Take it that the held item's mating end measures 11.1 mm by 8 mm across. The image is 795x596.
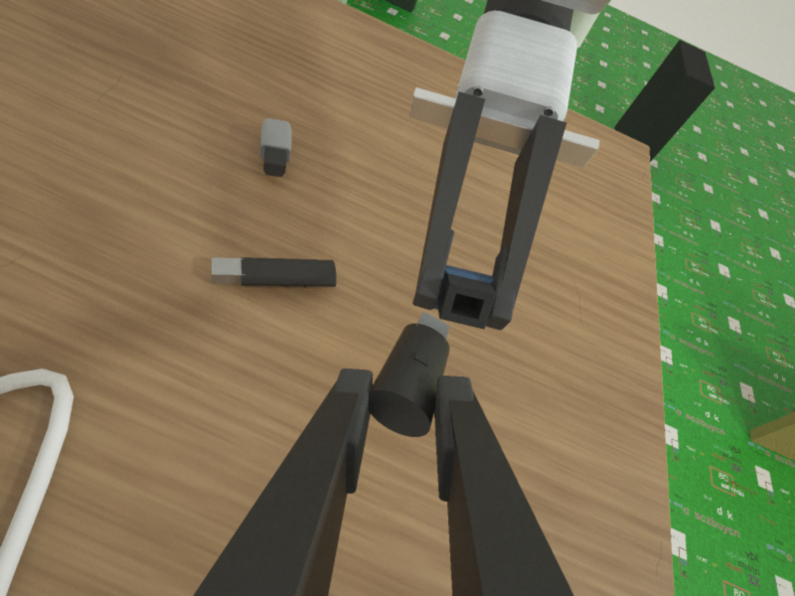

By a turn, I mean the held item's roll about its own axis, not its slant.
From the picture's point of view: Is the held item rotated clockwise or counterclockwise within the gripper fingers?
clockwise
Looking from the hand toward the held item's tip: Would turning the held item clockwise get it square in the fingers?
no
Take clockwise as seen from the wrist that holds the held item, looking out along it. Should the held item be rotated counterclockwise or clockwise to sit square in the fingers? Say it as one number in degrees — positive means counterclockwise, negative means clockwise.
+24
